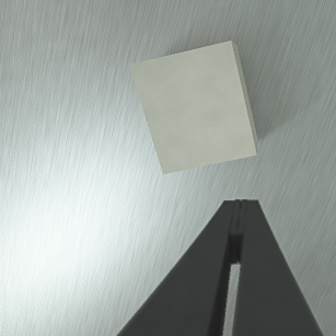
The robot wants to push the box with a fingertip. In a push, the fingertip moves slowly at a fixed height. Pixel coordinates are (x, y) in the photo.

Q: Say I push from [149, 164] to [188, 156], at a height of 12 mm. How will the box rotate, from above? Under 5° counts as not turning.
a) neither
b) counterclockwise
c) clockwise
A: b
